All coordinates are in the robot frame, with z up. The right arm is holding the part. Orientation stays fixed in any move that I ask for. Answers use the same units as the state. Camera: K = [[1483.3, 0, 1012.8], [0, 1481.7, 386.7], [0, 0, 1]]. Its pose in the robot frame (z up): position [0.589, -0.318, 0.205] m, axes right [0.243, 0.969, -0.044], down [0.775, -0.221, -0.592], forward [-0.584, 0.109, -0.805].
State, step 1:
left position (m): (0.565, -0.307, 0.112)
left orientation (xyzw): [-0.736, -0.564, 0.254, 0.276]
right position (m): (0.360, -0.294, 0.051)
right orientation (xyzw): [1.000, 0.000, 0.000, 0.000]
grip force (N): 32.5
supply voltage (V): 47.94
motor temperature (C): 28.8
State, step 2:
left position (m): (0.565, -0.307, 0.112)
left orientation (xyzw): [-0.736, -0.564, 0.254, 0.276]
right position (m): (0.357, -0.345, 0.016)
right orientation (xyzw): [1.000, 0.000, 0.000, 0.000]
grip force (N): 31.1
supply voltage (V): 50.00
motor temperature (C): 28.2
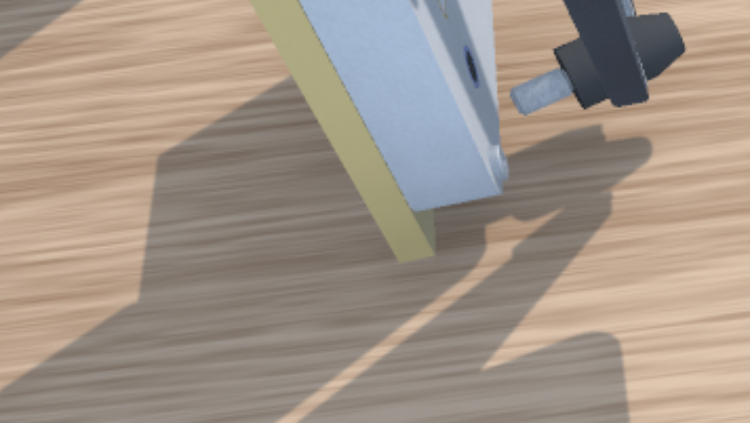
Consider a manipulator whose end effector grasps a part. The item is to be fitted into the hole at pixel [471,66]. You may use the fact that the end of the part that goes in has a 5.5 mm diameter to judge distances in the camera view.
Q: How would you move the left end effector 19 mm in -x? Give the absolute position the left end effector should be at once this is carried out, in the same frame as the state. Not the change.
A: (0.546, -0.307, 0.112)
